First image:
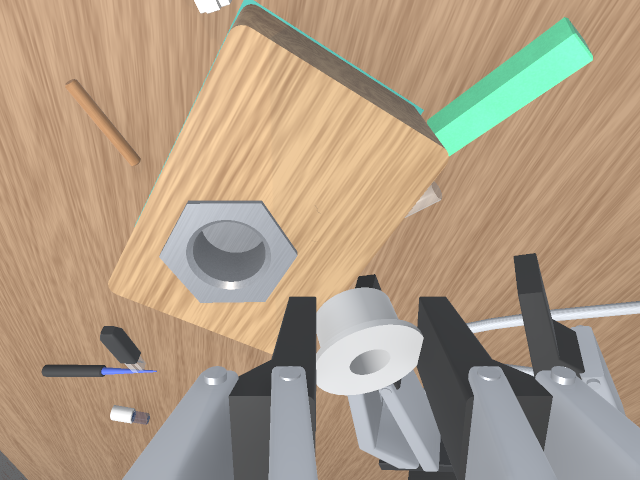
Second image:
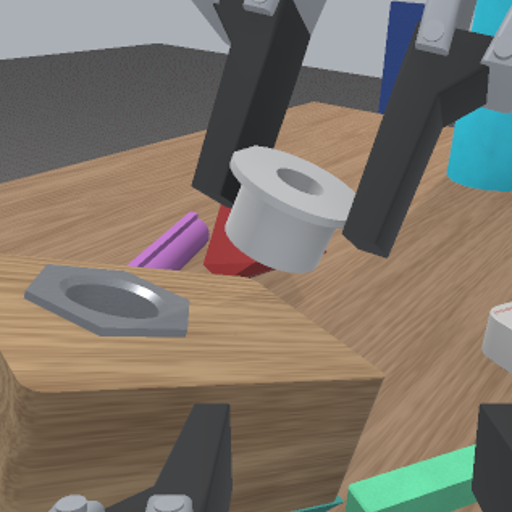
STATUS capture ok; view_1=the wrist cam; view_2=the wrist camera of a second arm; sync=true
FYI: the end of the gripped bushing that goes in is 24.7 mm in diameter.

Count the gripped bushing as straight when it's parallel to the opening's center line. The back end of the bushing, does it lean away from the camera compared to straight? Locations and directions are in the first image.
Yes
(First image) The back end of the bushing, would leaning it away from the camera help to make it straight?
No
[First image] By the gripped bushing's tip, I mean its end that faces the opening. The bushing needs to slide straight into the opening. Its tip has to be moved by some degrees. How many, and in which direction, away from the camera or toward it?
10 degrees, away from the camera.
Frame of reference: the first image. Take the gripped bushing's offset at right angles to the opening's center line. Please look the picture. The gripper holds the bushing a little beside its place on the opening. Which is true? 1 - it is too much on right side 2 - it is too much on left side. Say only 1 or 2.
1
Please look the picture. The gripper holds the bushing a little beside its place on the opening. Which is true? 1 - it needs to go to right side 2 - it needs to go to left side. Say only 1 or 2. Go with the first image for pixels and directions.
2
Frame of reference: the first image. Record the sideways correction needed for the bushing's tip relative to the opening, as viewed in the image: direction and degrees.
Right, 10°
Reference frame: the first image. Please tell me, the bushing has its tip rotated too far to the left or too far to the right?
Too far to the left.
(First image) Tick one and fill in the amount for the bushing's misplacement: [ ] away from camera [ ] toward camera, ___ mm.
Away from camera, 1 mm
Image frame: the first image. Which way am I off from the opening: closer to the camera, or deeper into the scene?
Deeper into the scene.
